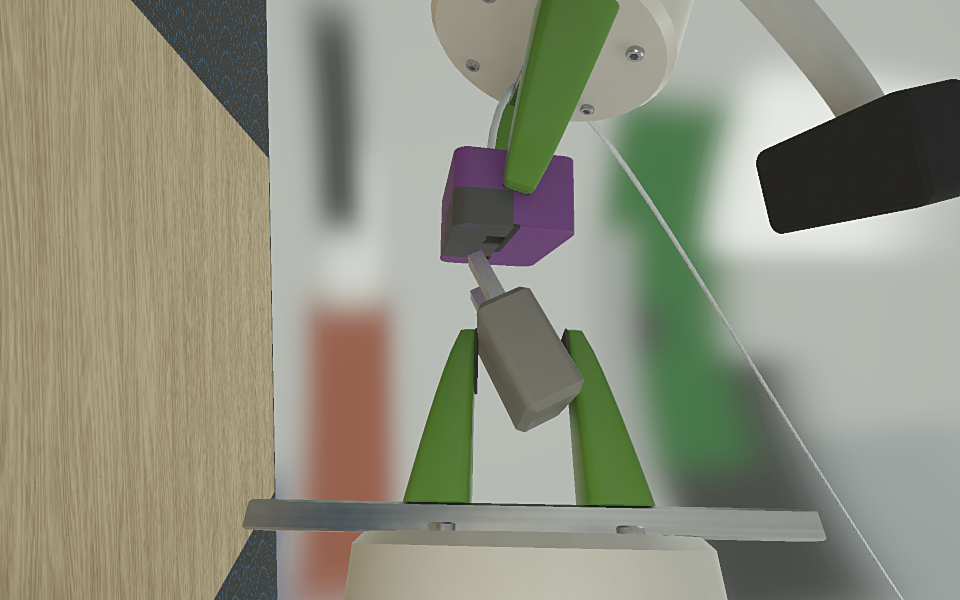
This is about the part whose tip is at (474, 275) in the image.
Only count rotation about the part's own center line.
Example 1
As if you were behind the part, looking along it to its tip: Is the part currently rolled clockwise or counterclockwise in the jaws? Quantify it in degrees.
1° clockwise
